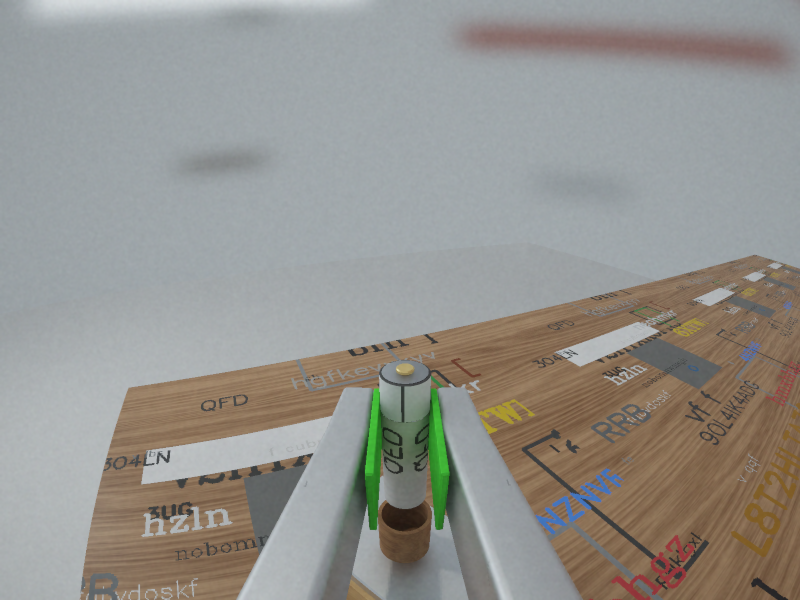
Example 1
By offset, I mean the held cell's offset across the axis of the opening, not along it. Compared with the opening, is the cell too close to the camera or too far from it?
Too far
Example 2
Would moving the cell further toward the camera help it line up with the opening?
Yes
